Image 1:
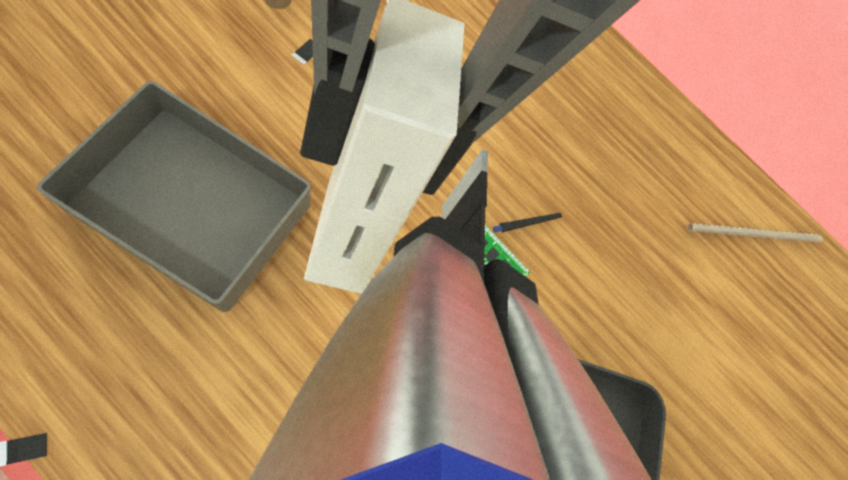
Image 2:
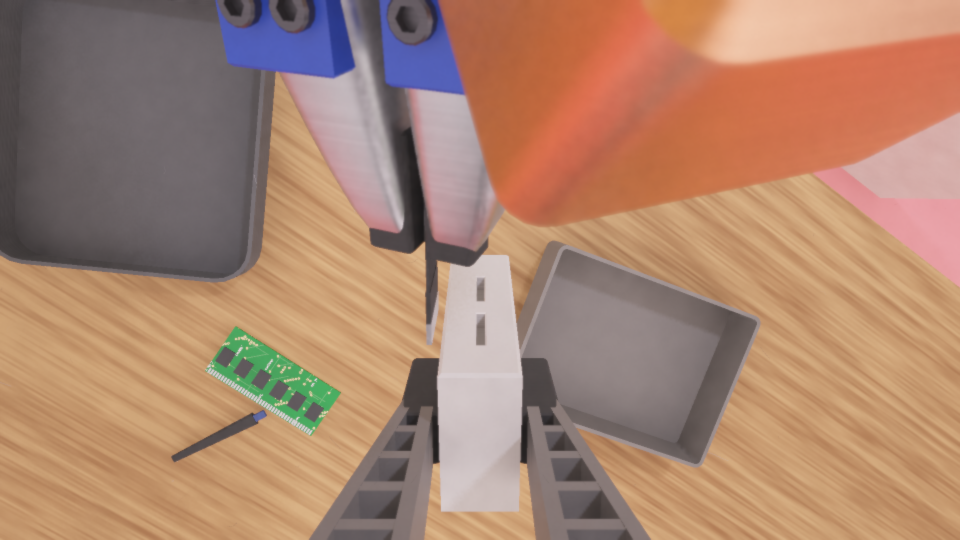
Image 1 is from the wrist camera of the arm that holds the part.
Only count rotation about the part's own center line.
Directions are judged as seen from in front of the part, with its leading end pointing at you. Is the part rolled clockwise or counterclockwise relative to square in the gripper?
clockwise

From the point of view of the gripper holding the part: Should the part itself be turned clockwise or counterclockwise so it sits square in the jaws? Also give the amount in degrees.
clockwise, 21°

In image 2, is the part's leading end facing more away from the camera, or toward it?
away

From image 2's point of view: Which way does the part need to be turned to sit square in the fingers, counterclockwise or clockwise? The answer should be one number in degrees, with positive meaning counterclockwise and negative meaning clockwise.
-21

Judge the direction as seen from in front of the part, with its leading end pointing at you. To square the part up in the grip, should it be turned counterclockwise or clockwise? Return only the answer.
counterclockwise

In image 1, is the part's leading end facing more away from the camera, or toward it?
away
